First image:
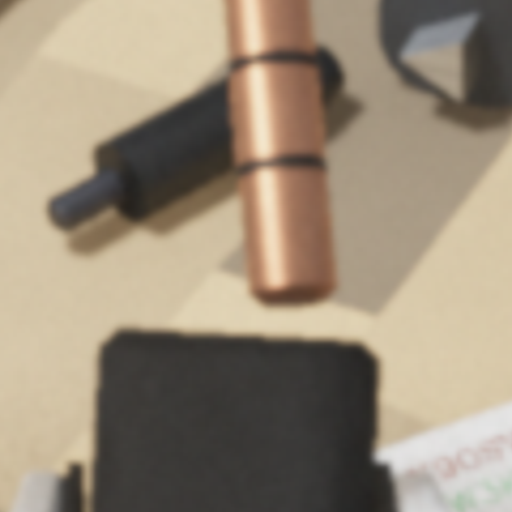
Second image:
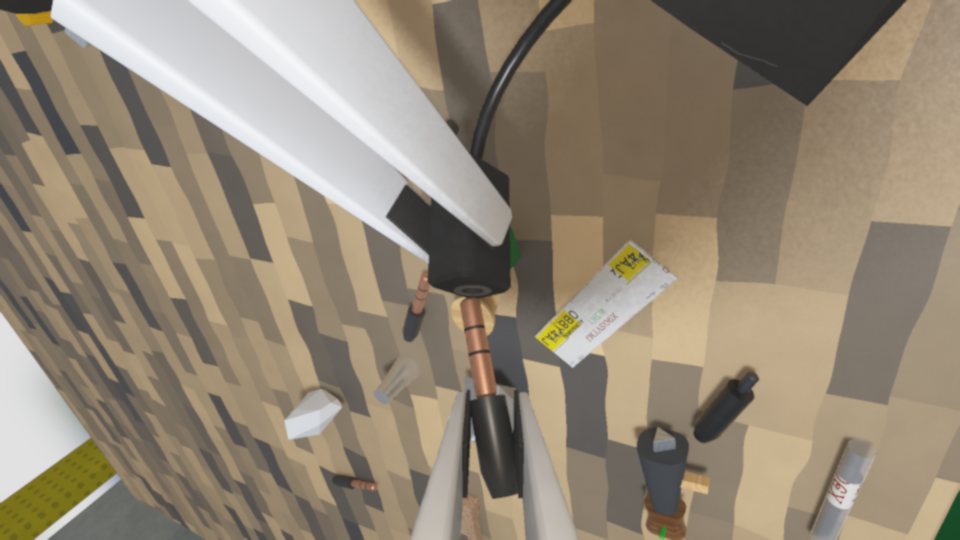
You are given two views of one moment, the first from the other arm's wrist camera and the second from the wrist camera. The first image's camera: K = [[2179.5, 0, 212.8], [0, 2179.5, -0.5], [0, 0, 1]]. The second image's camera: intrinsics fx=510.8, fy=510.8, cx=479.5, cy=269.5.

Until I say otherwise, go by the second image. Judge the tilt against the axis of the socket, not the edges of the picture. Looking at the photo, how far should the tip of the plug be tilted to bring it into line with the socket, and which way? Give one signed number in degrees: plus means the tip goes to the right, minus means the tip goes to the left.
11°
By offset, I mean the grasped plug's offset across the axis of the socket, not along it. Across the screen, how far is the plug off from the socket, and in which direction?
1.0 mm to the left
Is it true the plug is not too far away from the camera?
No
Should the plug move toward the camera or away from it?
toward
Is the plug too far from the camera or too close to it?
Too far from the camera, by 2.0 mm.
